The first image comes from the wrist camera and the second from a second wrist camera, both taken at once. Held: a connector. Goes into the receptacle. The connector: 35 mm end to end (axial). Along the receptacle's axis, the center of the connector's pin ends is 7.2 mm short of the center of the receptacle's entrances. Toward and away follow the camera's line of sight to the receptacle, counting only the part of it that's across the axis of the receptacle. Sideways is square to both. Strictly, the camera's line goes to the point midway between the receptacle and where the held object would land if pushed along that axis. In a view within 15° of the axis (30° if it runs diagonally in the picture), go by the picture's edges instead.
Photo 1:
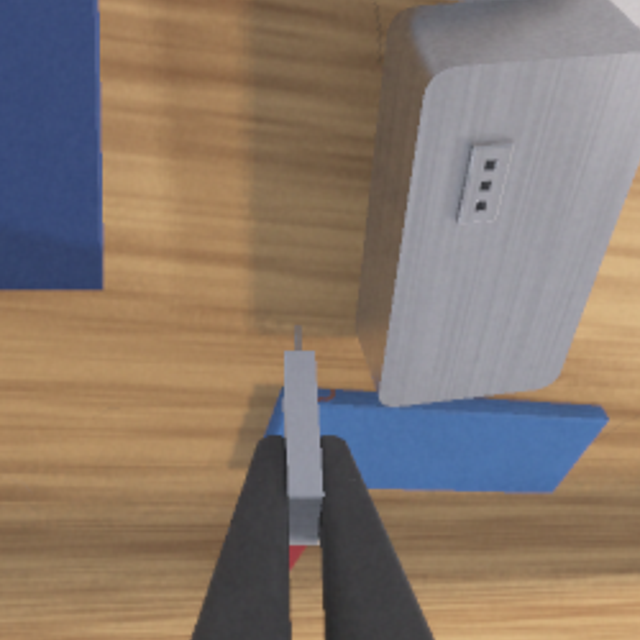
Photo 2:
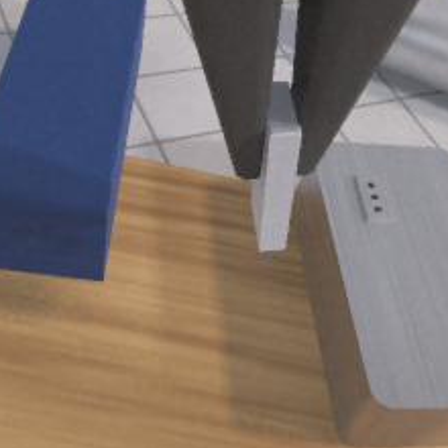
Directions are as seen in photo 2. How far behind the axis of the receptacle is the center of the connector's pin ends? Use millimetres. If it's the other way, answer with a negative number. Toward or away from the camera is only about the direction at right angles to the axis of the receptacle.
-33.0
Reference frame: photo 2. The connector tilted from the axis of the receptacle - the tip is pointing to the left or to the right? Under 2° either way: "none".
Right
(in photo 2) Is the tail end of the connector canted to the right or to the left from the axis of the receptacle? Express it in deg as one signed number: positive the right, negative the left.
-8.2
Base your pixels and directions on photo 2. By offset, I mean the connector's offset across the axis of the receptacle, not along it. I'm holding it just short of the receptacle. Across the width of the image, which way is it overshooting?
To the left.
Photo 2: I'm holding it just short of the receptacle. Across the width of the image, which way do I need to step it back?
To the right.
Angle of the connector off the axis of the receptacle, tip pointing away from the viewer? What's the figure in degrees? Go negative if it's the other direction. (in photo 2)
4.3
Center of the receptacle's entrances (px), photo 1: [486, 186]
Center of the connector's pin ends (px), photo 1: [297, 344]
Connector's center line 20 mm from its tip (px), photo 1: [300, 439]
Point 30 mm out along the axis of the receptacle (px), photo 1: [565, 317]
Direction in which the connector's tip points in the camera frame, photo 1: [0.00, -0.75, 0.67]
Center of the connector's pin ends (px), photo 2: [264, 250]
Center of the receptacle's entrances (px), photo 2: [374, 196]
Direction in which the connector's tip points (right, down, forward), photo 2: [0.00, 0.59, 0.81]
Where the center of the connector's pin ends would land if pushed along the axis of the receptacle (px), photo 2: [256, 272]
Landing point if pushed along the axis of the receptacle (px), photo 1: [289, 315]
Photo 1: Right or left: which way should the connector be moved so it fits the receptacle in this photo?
right
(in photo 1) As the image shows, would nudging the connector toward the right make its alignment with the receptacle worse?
No
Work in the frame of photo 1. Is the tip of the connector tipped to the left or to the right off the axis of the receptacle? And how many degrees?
Right, 8.4°
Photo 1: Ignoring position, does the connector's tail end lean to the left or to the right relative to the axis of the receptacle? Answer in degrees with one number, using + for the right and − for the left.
-8.4
